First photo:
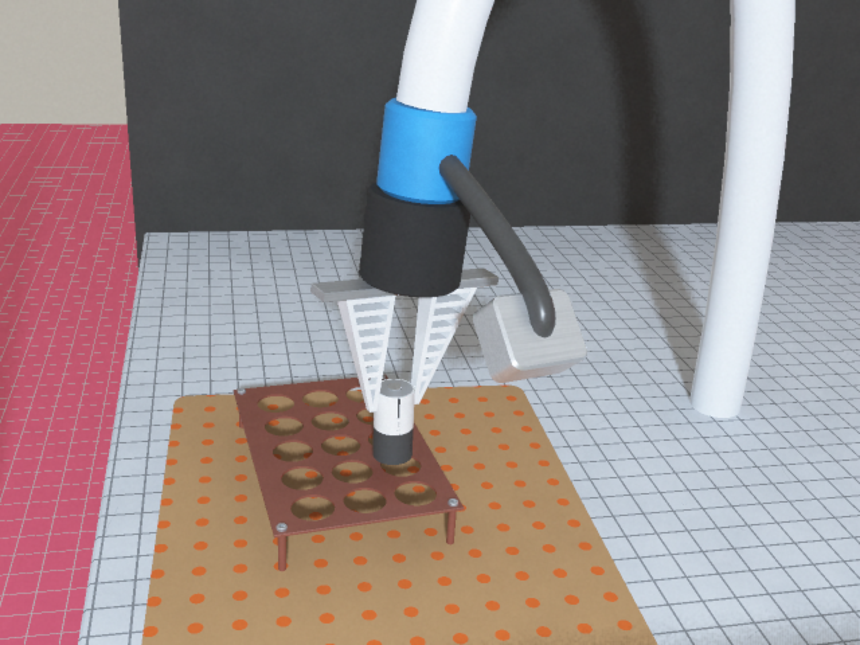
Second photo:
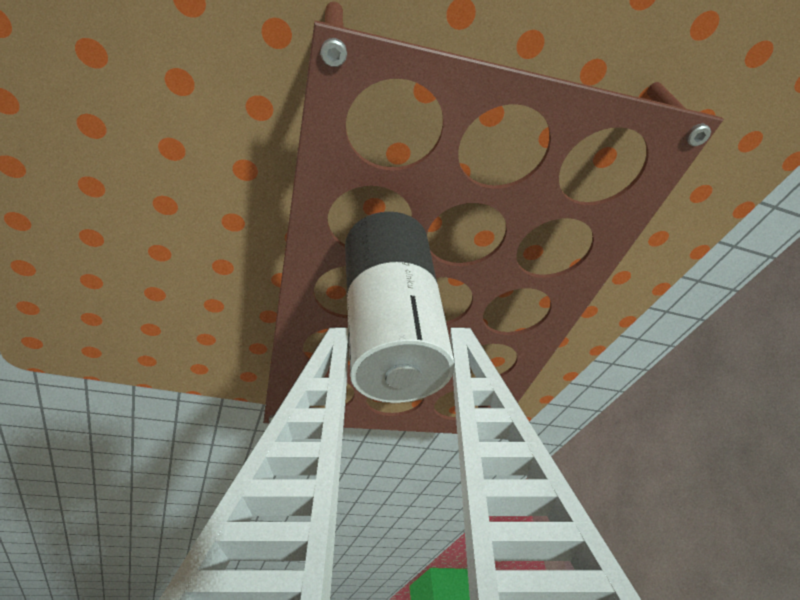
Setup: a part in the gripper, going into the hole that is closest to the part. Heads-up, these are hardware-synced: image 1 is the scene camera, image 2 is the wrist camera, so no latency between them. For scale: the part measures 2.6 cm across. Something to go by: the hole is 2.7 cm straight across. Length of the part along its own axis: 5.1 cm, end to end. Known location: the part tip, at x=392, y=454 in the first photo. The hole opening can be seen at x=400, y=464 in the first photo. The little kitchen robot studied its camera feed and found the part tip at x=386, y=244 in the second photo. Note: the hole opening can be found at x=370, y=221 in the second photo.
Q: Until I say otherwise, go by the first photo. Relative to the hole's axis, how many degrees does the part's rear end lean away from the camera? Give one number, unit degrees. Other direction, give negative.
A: 0
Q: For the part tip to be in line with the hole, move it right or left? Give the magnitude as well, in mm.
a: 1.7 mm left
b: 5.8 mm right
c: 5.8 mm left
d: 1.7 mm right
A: b
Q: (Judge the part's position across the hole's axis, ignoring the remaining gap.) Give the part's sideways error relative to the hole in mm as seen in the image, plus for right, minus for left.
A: -5.8 mm
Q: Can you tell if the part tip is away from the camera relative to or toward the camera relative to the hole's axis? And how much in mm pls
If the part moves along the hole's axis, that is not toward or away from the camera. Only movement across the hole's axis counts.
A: Away, 0.5 mm
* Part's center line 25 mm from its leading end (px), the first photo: x=393, y=421
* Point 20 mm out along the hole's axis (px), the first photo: x=402, y=439
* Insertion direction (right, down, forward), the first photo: [-0.06, 0.91, 0.42]
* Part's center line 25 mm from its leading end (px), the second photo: x=393, y=301
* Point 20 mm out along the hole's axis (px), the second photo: x=373, y=263
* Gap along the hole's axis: 7.5 mm
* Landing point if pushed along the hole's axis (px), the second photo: x=385, y=229
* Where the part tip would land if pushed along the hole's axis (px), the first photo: x=392, y=464
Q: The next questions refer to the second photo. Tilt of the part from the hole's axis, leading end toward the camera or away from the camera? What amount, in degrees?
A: 0°
